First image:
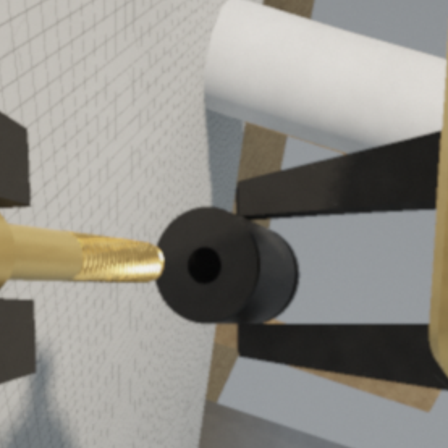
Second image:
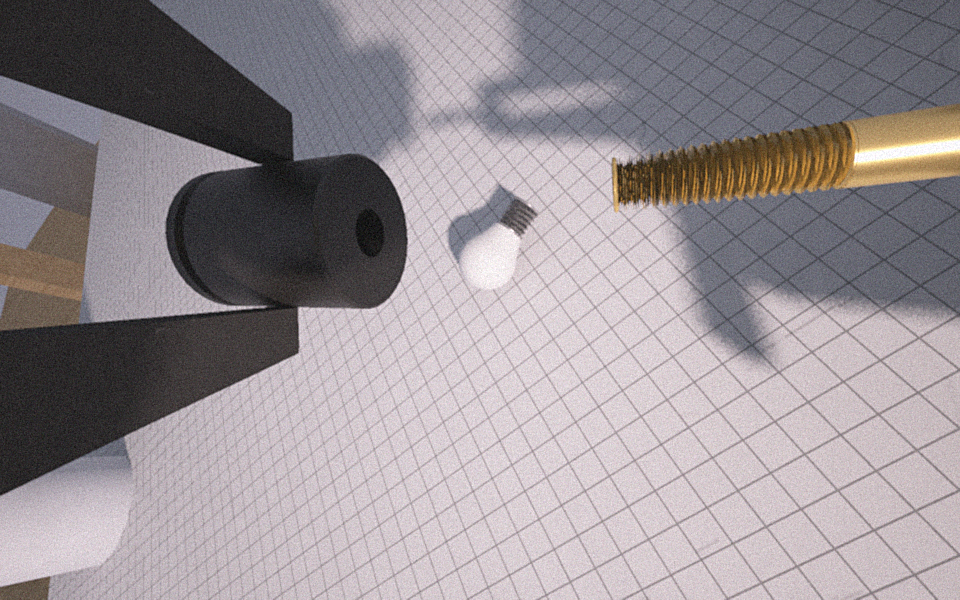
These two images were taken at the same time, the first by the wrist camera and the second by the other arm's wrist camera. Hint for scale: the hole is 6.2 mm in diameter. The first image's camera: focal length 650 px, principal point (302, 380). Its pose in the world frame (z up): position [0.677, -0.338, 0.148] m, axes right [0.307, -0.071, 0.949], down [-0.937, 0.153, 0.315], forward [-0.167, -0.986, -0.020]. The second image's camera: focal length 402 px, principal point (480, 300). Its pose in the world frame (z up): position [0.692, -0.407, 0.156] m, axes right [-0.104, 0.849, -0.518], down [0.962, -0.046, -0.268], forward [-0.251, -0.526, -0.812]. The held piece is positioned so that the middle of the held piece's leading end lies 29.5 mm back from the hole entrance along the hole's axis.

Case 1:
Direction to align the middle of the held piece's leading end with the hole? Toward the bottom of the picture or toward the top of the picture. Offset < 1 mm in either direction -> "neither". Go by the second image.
down
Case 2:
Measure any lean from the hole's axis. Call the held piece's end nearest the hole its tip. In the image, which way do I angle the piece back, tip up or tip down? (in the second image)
Tip up
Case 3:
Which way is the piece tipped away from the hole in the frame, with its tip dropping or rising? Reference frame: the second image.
dropping
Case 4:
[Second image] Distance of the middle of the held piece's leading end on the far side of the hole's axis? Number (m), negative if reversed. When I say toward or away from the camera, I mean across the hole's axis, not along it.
-0.0052
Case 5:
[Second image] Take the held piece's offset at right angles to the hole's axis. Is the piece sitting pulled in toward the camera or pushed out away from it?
Pulled in toward the camera, 5.2 mm.
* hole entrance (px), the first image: (204, 265)
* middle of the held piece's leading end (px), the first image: (145, 262)
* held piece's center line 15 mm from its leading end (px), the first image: (69, 256)
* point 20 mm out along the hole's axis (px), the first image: (142, 252)
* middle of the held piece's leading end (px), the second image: (612, 185)
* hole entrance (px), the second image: (370, 233)
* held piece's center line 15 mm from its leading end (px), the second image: (820, 158)
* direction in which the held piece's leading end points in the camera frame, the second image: [-0.94, 0.04, 0.34]
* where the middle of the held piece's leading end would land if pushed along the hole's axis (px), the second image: (340, 207)
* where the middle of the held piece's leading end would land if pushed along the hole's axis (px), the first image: (236, 278)
